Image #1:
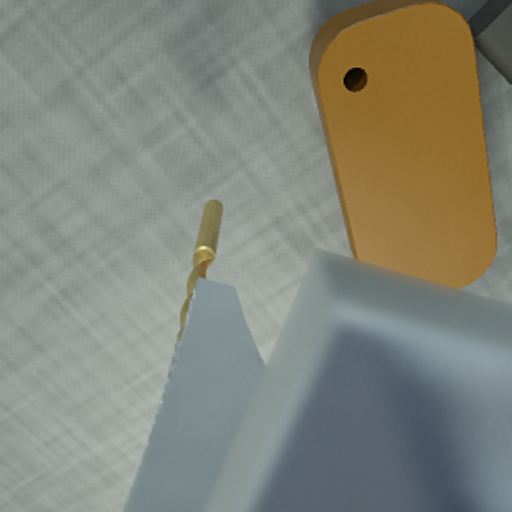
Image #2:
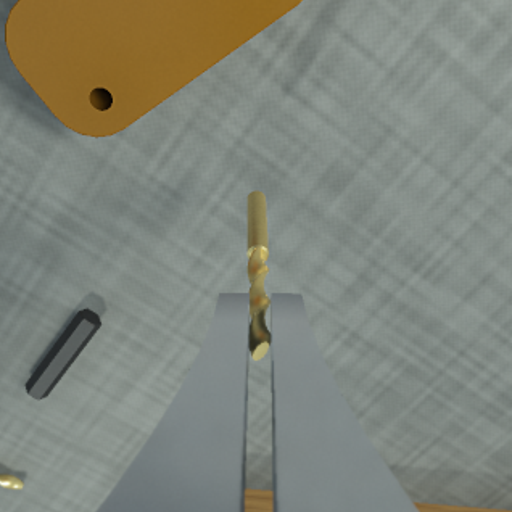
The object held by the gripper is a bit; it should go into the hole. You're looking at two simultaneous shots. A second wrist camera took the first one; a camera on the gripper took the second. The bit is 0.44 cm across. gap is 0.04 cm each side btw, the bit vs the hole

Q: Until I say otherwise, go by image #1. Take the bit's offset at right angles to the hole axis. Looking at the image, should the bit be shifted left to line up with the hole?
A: No
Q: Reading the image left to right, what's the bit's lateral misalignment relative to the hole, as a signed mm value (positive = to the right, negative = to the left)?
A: -37 mm
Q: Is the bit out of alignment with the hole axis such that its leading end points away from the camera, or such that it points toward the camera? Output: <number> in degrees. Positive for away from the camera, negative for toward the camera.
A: 1.5
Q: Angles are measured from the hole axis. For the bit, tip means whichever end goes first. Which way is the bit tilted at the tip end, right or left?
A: Right
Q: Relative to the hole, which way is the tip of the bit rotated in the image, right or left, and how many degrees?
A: Right, 4.4 degrees
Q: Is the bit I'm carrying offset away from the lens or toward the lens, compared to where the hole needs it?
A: It's offset away from the lens.
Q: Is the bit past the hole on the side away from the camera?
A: Yes
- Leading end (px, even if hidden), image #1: (213, 207)
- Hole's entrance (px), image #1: (355, 79)
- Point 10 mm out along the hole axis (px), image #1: (364, 91)
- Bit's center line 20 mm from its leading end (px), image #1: (206, 246)
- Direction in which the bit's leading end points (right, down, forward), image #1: [0.08, -0.52, 0.85]
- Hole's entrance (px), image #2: (101, 99)
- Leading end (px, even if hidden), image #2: (256, 198)
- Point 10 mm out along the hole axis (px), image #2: (91, 111)
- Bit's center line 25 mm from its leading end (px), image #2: (257, 255)
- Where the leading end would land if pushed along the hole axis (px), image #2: (256, 189)
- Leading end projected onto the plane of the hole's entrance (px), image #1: (213, 198)
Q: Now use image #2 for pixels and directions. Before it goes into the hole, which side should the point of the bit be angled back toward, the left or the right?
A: It should be angled back toward the right.
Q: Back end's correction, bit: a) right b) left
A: b
